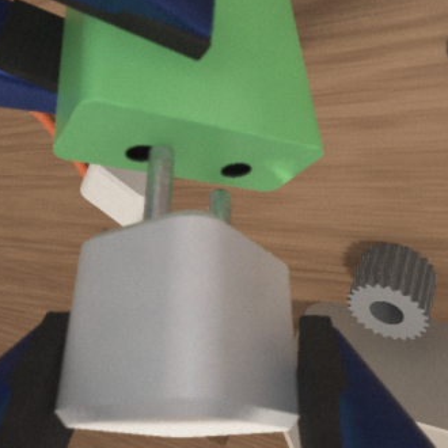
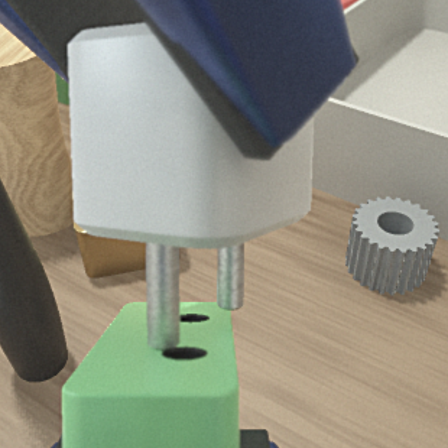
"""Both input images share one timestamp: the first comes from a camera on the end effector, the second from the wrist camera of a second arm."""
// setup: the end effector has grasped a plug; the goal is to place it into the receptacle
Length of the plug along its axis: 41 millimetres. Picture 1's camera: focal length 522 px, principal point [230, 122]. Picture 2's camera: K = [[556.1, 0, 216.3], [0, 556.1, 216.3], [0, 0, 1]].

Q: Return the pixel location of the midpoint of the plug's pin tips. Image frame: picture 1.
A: [193, 172]

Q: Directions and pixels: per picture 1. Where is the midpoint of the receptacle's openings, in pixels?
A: [191, 162]

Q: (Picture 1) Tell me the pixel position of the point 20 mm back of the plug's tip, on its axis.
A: [189, 280]

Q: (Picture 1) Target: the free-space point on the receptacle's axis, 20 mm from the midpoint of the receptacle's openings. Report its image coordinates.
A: [199, 271]

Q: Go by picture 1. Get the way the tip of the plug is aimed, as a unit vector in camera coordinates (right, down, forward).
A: [-0.01, -0.82, 0.57]

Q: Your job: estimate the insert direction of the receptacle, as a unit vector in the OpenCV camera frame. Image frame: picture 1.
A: [-0.10, -0.84, 0.53]

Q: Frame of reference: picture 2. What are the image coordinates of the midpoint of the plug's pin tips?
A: [200, 324]

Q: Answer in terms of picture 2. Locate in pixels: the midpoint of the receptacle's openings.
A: [188, 333]

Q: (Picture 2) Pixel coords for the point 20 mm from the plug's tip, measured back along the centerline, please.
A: [200, 190]

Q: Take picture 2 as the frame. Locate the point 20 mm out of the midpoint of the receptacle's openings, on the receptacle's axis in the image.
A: [187, 197]

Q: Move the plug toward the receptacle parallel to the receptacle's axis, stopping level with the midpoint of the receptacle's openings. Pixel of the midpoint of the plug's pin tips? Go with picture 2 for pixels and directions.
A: [200, 331]

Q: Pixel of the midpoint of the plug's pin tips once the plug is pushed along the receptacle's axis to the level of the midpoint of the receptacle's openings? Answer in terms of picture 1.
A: [192, 167]

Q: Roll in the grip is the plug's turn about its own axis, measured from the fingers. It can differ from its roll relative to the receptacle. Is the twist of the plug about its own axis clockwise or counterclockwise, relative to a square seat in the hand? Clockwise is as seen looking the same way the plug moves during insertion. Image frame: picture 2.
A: counterclockwise

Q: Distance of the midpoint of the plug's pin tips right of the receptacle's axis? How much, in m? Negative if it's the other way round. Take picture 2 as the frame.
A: +0.0018

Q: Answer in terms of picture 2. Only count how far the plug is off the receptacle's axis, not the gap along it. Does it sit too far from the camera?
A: Yes.

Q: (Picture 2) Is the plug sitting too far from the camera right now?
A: Yes

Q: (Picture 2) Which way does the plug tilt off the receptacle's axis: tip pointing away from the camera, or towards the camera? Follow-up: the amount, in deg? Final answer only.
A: 6° away

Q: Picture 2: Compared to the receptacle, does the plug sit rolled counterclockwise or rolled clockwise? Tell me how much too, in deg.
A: 29° clockwise

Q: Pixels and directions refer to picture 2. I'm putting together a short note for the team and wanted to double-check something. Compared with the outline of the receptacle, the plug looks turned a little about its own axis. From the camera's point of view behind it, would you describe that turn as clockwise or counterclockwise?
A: Clockwise
